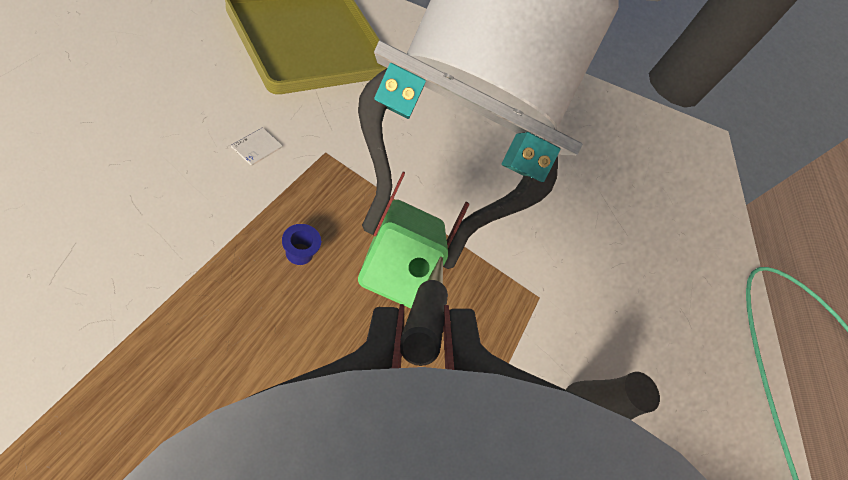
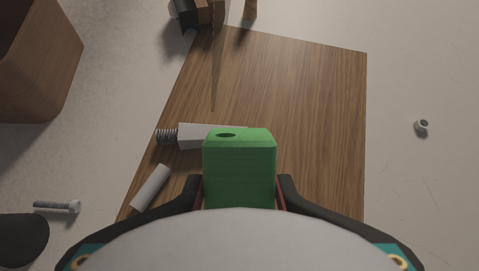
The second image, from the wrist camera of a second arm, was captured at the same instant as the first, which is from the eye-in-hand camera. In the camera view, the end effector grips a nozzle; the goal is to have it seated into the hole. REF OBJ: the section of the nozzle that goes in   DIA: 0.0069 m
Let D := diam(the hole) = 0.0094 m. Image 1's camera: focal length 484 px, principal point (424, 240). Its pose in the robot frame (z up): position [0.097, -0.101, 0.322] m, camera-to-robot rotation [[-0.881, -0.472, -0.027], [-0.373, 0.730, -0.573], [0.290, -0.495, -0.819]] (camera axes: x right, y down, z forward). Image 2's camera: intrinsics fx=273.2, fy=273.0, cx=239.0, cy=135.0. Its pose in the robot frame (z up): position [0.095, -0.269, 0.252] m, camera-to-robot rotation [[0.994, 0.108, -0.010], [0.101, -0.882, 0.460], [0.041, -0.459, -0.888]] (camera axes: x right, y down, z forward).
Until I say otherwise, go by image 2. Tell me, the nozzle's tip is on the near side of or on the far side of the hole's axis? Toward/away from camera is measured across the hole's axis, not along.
near side
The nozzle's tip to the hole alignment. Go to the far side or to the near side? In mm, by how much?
far side, 11.5 mm
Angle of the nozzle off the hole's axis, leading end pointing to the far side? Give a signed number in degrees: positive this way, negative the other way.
+3
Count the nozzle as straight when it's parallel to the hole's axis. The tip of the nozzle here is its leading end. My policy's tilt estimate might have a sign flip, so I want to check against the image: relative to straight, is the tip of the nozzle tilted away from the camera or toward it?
The tip is tilted away from the camera.
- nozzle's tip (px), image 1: (441, 258)
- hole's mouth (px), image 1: (419, 267)
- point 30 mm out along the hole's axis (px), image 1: (417, 294)
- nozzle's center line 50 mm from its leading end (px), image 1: (432, 295)
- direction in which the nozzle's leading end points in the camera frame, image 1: [0.09, -0.20, 0.98]
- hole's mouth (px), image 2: (225, 135)
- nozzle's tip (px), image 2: (212, 111)
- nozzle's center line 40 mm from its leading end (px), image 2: (222, 3)
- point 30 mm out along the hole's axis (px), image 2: (224, 67)
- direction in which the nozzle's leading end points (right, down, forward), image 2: [-0.12, 0.96, 0.26]
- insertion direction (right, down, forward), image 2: [0.00, 0.98, 0.21]
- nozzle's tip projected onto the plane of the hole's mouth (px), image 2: (212, 141)
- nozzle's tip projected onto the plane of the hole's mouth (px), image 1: (440, 248)
